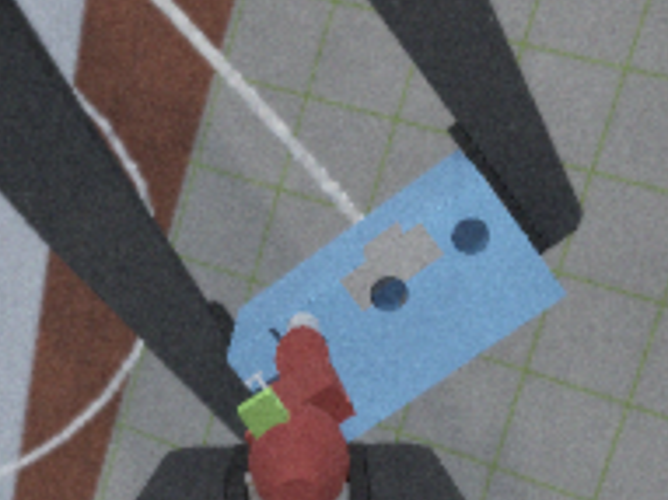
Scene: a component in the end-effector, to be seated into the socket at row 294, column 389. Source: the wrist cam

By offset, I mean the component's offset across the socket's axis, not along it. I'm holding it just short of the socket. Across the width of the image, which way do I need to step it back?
To the right.
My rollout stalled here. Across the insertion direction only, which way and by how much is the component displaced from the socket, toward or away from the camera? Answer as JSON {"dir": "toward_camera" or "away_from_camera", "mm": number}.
{"dir": "away_from_camera", "mm": 3.1}
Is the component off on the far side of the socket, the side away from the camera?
Yes
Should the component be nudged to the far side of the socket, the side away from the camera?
No
